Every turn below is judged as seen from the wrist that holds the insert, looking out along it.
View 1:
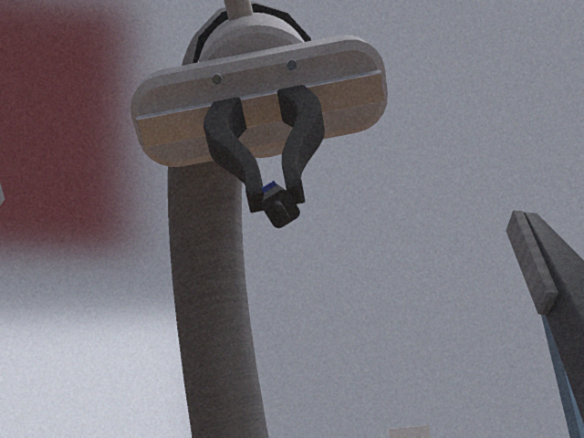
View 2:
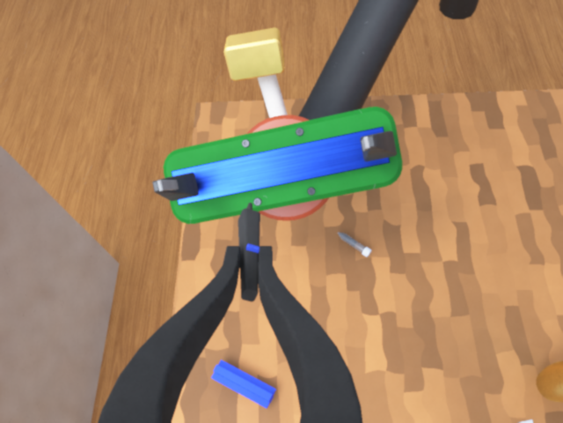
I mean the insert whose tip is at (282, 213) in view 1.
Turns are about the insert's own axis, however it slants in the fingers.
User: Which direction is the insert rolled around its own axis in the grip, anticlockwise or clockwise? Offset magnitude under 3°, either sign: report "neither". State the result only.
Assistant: clockwise
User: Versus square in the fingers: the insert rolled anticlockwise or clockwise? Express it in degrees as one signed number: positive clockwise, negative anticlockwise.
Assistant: +20.8
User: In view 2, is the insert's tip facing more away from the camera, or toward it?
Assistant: away
